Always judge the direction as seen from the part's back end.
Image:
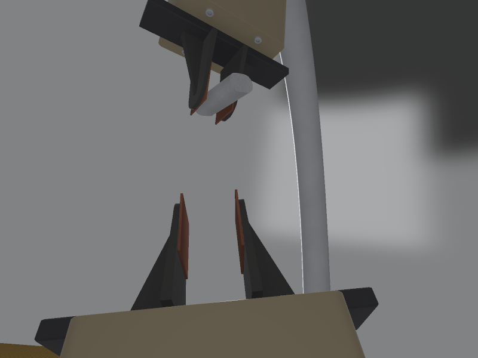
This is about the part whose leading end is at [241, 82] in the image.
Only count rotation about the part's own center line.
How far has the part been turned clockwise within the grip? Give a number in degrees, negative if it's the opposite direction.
+20
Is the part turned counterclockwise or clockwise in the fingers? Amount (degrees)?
20° clockwise
